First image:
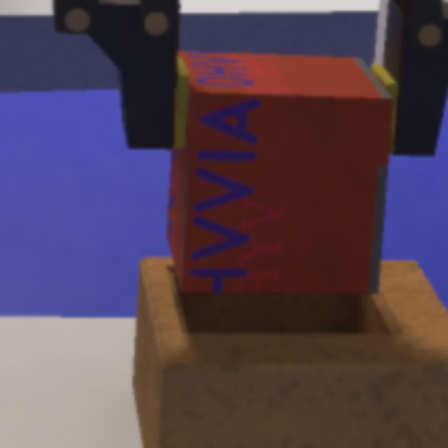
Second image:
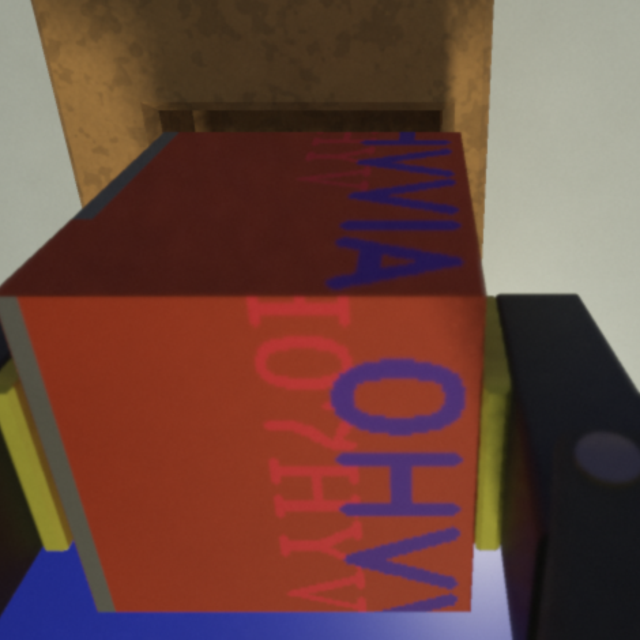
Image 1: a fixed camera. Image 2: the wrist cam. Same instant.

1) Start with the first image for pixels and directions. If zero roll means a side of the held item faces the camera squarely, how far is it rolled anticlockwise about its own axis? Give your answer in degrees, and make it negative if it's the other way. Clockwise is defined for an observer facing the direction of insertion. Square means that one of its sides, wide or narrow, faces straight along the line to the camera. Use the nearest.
8
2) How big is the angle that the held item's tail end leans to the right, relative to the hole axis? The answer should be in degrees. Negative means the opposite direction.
0
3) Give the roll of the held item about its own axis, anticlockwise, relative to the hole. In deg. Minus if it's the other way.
0
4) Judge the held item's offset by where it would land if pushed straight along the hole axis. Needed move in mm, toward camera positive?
-1.2 mm
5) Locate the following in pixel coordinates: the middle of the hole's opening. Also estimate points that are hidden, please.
[281, 298]
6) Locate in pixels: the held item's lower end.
[269, 264]
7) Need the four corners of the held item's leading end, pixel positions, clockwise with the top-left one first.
[166, 236], [348, 238], [378, 294], [180, 293]
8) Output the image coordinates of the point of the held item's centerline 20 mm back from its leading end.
[275, 172]
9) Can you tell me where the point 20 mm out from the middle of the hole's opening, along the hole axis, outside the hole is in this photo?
[287, 208]
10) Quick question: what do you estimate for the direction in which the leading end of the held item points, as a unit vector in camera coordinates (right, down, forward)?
[-0.10, 0.98, 0.19]
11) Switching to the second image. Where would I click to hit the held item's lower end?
[322, 261]
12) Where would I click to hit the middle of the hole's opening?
[309, 241]
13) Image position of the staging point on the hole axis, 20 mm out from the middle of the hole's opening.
[286, 311]
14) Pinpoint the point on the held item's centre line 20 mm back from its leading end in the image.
[300, 341]
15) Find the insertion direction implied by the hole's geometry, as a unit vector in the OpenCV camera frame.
[0.00, -0.45, 0.89]
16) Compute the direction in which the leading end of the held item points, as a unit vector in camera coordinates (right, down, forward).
[0.00, -0.45, 0.89]
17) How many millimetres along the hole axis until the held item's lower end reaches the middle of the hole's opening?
7.8 mm
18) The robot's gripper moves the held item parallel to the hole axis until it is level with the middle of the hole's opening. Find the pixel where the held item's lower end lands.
[328, 237]
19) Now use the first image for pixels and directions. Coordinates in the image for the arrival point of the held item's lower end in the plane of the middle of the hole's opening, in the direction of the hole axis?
[266, 299]
